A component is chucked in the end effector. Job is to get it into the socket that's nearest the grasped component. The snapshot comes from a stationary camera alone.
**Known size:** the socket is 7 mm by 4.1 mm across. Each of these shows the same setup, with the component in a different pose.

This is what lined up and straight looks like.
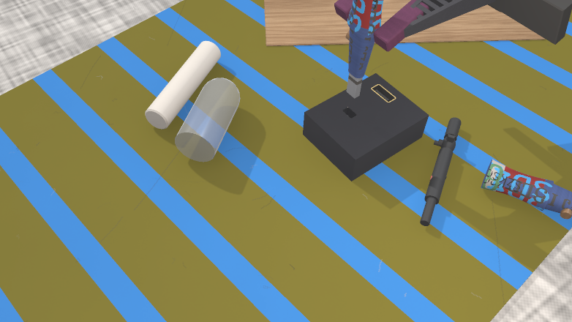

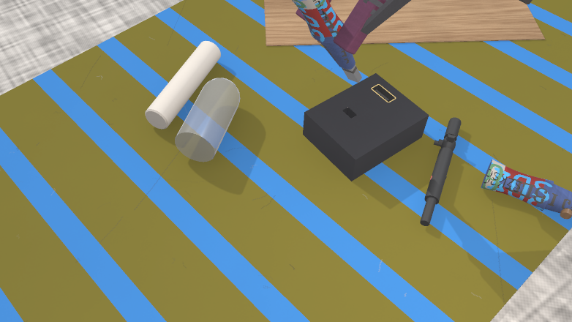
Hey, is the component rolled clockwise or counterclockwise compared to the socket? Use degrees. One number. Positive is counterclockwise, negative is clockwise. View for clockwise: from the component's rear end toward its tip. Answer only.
15.5
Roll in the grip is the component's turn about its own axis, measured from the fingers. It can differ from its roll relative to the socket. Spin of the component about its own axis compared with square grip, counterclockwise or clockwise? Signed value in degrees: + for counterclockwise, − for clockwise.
15.5
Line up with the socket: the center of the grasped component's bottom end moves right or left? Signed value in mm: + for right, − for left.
0
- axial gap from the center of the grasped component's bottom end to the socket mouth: 24 mm

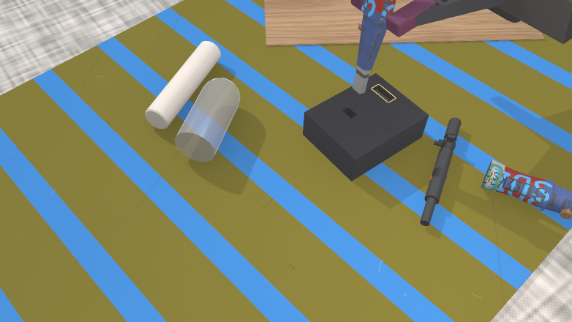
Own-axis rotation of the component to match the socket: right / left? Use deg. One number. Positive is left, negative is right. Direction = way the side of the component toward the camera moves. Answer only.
-5.2
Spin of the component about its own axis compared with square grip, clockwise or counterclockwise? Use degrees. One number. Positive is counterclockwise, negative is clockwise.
0.0
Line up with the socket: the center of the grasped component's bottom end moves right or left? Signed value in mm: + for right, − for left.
-2
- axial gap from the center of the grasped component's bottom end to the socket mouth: 14 mm

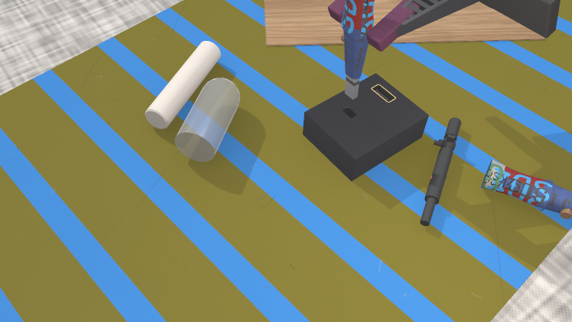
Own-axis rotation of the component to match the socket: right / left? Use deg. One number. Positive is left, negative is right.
0.0
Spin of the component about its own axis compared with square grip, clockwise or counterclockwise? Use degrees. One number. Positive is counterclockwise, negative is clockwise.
0.0
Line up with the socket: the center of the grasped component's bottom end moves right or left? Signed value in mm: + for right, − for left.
1
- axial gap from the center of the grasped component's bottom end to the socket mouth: 10 mm
